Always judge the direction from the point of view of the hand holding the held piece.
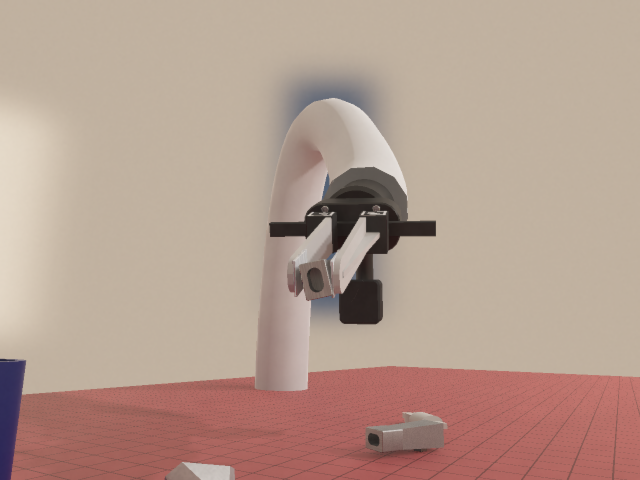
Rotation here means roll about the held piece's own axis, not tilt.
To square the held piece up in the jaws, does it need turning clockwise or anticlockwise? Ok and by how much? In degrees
anticlockwise, 13 degrees
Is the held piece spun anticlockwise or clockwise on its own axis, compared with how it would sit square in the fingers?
clockwise
